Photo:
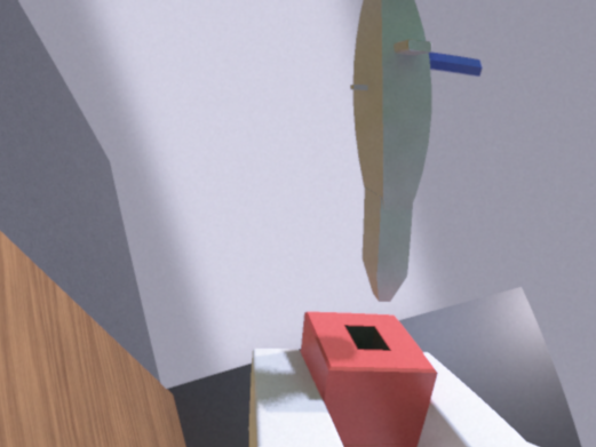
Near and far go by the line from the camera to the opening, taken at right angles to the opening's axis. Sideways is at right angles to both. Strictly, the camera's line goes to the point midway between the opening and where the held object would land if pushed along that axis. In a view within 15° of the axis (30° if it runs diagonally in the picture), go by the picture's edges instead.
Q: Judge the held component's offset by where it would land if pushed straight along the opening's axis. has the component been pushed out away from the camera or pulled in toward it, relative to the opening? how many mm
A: pulled in toward the camera, 3.0 mm
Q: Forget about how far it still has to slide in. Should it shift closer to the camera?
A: No
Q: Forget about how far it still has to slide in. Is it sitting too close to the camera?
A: Yes
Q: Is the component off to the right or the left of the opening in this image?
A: The right
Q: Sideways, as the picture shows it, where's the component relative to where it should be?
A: Too far right
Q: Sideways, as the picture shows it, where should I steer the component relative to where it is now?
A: Further left
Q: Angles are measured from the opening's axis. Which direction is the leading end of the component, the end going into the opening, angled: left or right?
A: right
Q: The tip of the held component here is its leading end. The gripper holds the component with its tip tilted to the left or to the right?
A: The tip is tilted to the right.
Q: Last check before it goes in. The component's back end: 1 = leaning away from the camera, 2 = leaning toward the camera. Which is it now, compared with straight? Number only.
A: 2
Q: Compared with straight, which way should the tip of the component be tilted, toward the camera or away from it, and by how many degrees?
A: Toward the camera, 2°
